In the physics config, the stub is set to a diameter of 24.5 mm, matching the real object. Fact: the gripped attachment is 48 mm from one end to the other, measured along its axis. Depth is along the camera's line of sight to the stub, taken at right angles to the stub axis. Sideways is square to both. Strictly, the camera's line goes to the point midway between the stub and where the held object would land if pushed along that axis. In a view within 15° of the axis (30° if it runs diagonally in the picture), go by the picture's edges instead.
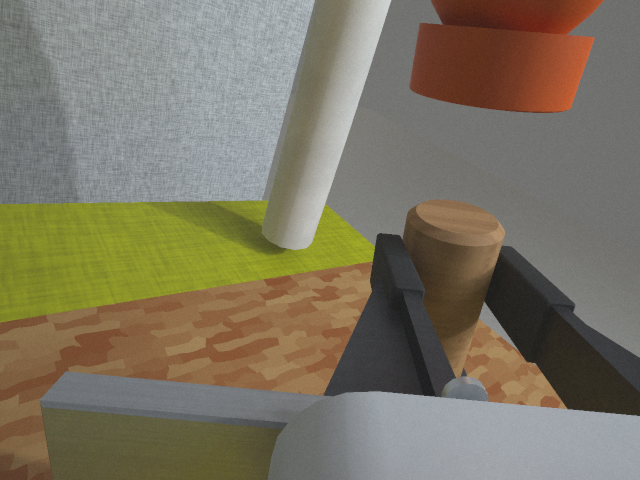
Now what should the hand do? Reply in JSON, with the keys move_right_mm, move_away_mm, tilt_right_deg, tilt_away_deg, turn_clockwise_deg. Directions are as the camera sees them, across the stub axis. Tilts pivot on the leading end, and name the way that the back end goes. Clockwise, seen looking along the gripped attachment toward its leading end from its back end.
{"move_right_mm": 0.0, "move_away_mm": 0.0, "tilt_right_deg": 0, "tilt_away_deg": 0, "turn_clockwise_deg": 0}
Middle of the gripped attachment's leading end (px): (485,96)
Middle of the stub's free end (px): (456,215)
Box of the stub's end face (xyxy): [416, 199, 498, 234]
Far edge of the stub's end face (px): (459,201)
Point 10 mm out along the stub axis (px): (465,178)
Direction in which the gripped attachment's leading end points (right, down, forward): [-0.07, 0.88, 0.46]
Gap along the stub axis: 29 mm
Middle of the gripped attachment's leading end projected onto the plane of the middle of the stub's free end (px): (456,215)
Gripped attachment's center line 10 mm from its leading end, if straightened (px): (497,47)
